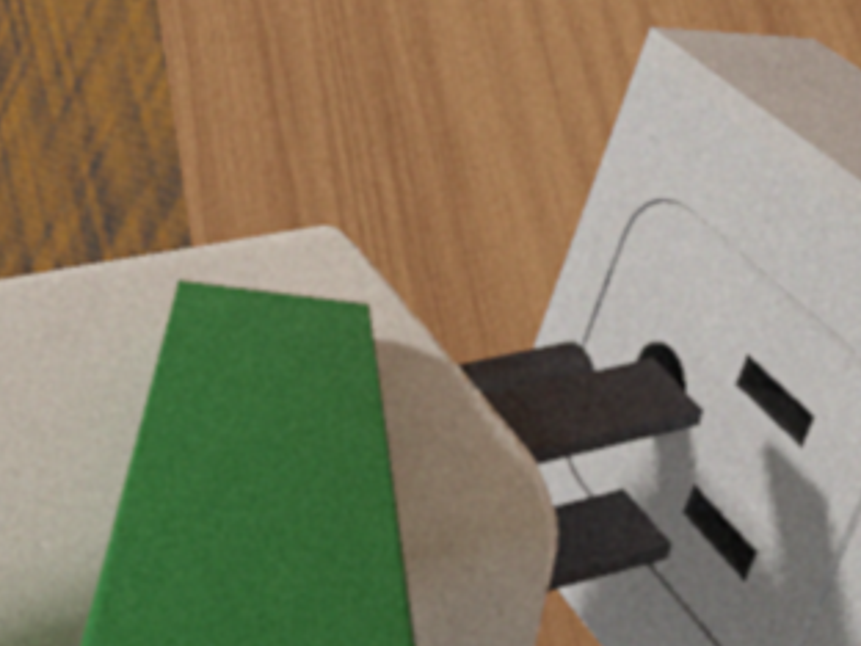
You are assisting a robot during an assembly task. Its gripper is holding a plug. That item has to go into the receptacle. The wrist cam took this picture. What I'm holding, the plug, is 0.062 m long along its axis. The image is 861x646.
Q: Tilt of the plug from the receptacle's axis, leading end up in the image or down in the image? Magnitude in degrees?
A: up, 7.7°
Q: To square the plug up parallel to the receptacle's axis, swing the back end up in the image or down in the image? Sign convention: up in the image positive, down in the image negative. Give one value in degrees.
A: 7.7
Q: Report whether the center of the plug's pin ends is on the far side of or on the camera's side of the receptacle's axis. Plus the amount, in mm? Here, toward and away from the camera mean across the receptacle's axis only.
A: 0 mm
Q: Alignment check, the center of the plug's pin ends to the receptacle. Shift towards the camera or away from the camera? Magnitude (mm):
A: 0 mm
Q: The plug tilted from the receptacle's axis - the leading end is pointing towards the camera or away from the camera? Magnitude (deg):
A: towards, 7.0°
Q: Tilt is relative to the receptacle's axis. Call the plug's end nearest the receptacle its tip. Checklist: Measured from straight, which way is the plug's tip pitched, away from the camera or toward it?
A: The tip is pitched 7.0° toward the camera.
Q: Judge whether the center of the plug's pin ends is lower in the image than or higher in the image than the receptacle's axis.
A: higher
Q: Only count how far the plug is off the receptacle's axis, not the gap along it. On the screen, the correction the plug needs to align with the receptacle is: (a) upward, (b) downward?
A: (b) downward
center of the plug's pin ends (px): [624, 414]
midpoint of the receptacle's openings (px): [704, 424]
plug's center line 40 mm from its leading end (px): [160, 523]
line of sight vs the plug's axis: 56.5°
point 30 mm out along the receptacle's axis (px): [398, 445]
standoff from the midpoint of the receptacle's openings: 8 mm
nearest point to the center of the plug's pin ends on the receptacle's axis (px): [629, 429]
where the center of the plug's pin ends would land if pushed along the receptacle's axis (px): [699, 409]
